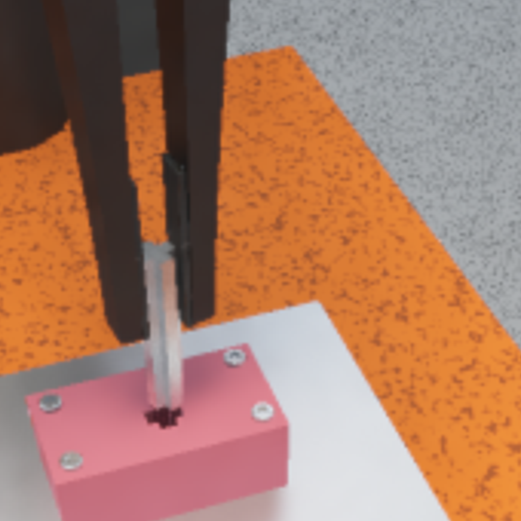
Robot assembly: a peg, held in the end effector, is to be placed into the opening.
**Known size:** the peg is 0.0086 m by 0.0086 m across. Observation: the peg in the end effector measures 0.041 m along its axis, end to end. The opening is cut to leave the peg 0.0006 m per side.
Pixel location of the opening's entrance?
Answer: [164, 414]

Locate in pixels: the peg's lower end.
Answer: [166, 398]

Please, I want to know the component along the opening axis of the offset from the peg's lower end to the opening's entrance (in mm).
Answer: 6

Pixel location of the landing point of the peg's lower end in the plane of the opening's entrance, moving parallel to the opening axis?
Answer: [168, 416]

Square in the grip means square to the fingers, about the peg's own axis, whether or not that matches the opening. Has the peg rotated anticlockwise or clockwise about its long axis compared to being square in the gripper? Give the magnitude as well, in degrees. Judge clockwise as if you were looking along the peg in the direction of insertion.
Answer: Hard to tell from this view: somewhere between 2° clockwise and 28° anticlockwise. I'd look again from closer, or from another side.

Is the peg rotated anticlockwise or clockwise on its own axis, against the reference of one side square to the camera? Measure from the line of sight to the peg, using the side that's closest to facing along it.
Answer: anticlockwise

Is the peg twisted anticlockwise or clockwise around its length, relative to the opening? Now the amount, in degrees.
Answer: Can't tell exactly from this view: somewhere between 3° anticlockwise and 34° anticlockwise. I'd look again from closer, or from another side.

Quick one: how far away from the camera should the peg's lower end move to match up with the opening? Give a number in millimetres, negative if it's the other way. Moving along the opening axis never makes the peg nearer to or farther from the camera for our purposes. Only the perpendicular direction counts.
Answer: 1

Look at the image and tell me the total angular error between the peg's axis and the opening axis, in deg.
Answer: 2
